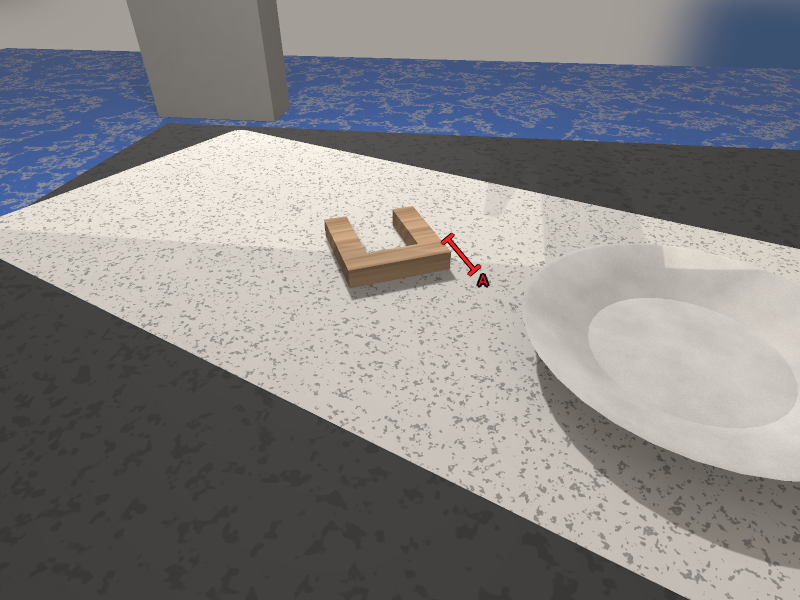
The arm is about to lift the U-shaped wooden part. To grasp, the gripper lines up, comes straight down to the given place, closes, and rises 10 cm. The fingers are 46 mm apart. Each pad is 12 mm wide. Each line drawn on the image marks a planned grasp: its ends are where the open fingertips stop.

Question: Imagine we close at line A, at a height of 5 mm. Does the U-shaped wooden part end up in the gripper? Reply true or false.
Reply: false
